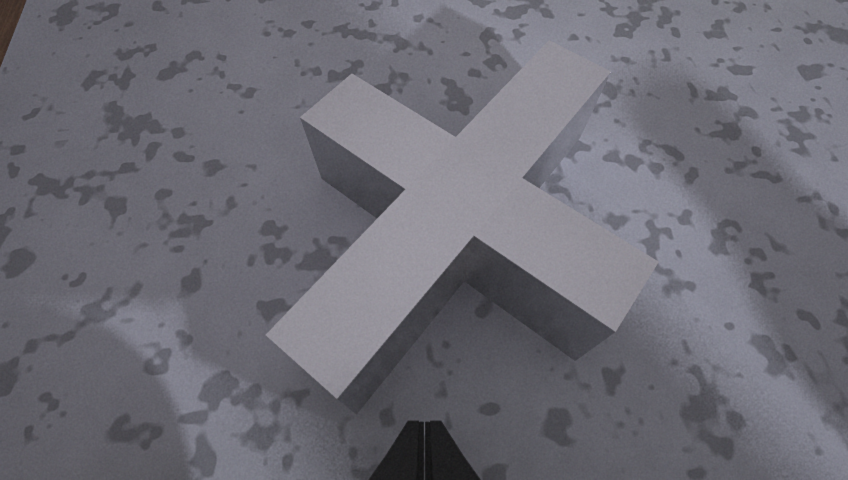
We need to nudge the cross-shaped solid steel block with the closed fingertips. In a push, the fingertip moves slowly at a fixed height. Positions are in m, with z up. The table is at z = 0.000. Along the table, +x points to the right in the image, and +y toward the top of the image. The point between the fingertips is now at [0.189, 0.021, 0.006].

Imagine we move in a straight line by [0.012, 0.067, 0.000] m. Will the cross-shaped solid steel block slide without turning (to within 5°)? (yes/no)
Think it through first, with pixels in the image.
The push goes from [424, 442] to [461, 220].
In the image, it goes mostly up.
The center of mass is at [460, 212]. Projected to the push's height, it's at [458, 228].
The push's line passes through the center of mass.
Pushing up, through the center of mass, slides it with almost no turn.
Answer: yes

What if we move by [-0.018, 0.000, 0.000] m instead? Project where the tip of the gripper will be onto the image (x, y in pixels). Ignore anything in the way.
[355, 442]

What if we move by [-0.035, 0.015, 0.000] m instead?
[298, 384]
